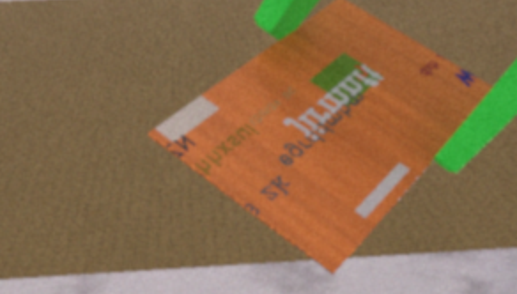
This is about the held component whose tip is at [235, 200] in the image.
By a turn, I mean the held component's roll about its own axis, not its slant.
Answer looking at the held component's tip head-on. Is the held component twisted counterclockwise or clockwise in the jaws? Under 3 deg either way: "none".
Counterclockwise

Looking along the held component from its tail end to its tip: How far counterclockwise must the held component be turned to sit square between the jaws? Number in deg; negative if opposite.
5

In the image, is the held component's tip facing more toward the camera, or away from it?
Toward

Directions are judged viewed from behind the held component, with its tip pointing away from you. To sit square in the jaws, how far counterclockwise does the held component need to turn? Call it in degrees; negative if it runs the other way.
5

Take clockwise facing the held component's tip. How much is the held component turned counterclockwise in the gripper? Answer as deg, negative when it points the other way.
5
